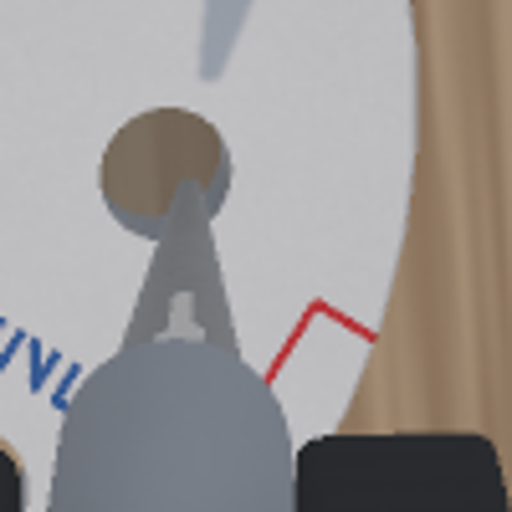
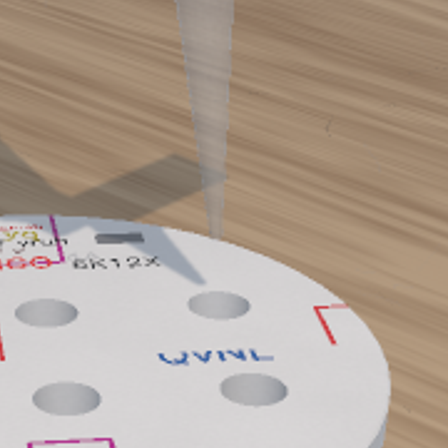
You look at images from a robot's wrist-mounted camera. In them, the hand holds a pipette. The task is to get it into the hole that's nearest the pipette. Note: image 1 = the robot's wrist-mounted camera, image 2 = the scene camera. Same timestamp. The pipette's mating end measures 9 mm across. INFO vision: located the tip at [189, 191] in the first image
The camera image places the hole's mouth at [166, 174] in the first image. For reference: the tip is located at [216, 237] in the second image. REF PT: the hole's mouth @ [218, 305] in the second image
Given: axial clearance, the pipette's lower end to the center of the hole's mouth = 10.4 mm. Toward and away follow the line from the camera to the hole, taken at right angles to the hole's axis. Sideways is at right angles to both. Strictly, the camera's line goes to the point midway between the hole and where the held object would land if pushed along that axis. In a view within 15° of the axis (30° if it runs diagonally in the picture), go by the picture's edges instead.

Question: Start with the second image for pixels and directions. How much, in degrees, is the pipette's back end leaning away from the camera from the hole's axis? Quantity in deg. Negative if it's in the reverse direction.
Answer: -7
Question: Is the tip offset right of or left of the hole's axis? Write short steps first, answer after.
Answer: Tip at [216, 237], hole at [218, 305]
Gap along the axis ≈ 10.4 mm
Pushed straight in, it lands at [211, 300]
Its miss has a component of 7.3 px left
Scale that way ≈ 6.47 px/mm
Offset = 7.3 / 6.47 = 1.1 mm
Final answer: left
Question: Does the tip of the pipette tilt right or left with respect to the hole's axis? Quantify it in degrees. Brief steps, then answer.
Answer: Tip at [216, 237]
30 mm back along its center line: [206, 45]
If it were straight, that would be at [229, 35]
The difference has a component of 21.7 px left
At about 7.16 px/mm, that's 21.7 / 7.16 = 3.0 mm
Its back end leans asin(3.0 / 30) = 6° that way, so its tip points right
Final answer: right, 6 degrees
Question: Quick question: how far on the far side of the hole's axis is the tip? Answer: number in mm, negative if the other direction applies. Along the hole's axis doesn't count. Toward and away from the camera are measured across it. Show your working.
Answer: The second image: tip at [216, 237], hole at [218, 305]
The first image: tip at [189, 191], hole at [166, 174]
Let g be the gap along the axis, d the offset away from the second image's camera, and s the offset to the right in the second image
s ≈ -1.1 mm
In the second image it looks 10.0 mm out along the axis: 0.9 g + 0.44 d = 10.0
In the first image it looks 1.0 mm across the axis (right is positive): 0.94 d + 0.35 s = 1.0
Solving: g = 10.4 mm, d = 1.5 mm
Final answer: 1.5
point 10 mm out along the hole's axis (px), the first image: [184, 216]
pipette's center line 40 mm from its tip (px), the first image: [176, 420]
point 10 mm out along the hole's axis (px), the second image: [223, 244]
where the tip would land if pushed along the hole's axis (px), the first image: [169, 148]
